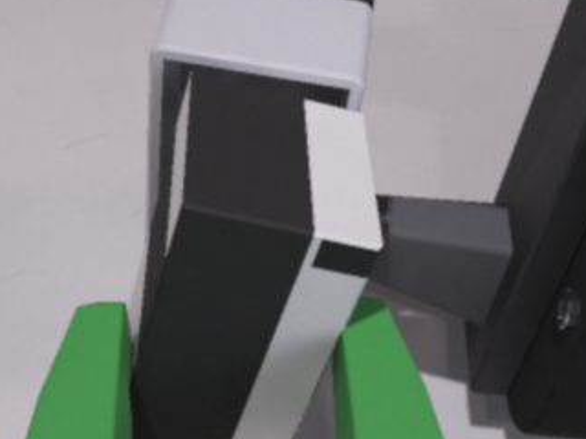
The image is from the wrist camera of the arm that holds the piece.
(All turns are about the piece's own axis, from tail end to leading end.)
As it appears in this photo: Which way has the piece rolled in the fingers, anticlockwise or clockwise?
Clockwise
